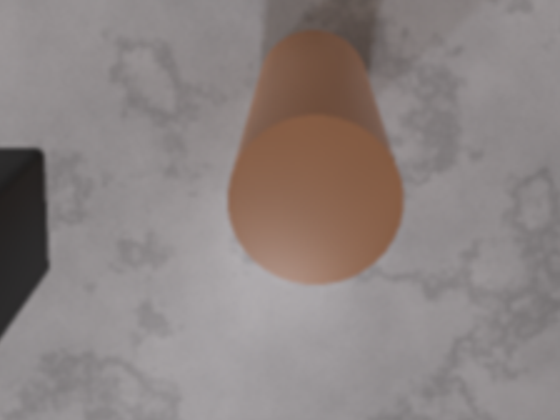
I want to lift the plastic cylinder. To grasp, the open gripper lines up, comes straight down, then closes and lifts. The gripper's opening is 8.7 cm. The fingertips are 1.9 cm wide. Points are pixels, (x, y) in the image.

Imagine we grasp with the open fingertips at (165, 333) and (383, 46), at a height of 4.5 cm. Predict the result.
It's held firmly, and lifts cleanly.
